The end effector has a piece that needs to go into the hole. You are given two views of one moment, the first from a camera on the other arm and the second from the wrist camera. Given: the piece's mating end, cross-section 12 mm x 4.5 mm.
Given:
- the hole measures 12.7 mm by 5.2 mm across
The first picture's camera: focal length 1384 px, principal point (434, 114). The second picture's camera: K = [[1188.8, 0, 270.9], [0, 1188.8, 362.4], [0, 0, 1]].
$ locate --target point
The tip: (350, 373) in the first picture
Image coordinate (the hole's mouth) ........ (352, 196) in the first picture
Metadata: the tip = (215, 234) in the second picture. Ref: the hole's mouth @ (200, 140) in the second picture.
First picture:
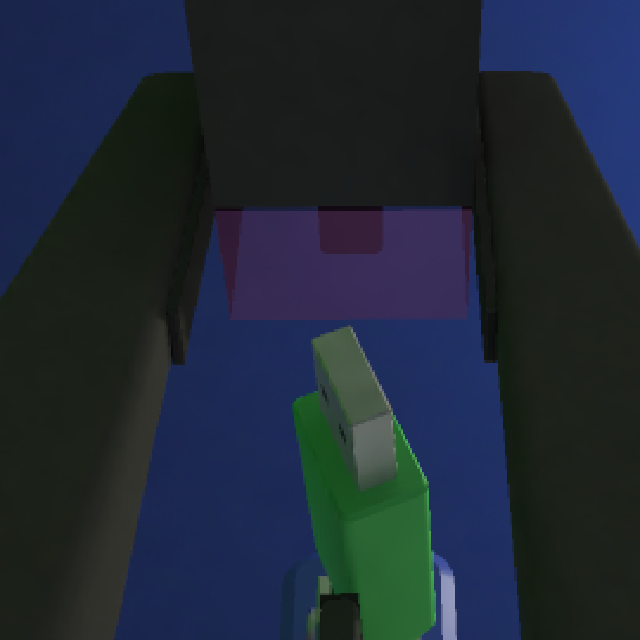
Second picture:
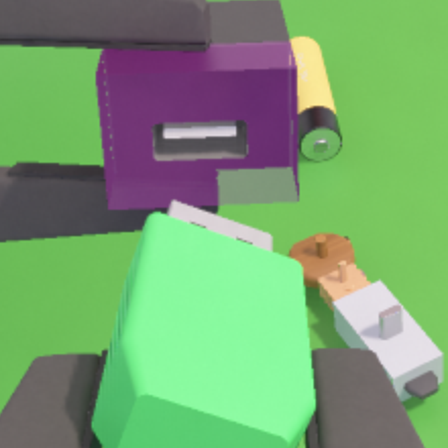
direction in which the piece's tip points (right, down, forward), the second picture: [-0.02, -0.46, 0.89]
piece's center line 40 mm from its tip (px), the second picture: (203, 409)
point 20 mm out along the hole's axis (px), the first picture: (358, 335)
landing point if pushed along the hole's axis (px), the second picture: (212, 148)

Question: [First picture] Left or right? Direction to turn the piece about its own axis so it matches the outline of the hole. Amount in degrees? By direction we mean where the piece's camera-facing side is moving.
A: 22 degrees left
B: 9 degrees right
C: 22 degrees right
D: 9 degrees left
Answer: A

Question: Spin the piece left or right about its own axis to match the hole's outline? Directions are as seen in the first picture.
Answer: left
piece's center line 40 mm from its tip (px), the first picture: (373, 575)

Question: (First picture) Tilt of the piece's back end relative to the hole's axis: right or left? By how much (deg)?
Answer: right, 2 degrees

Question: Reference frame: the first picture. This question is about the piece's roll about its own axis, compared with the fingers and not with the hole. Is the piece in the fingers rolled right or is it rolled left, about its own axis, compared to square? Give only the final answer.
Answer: right
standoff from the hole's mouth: 28.4 mm
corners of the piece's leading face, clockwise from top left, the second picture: (172, 198), (272, 234), (258, 268), (159, 234)

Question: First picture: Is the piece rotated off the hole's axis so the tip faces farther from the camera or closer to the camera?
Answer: farther

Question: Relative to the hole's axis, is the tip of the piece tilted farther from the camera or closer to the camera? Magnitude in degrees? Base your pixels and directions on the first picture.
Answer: farther, 2 degrees

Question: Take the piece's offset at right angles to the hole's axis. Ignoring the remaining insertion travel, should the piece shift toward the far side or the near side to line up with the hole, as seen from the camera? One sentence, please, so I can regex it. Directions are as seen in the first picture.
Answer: It should shift toward the near side.
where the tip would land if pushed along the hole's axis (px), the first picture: (340, 183)
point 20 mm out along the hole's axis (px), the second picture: (201, 197)
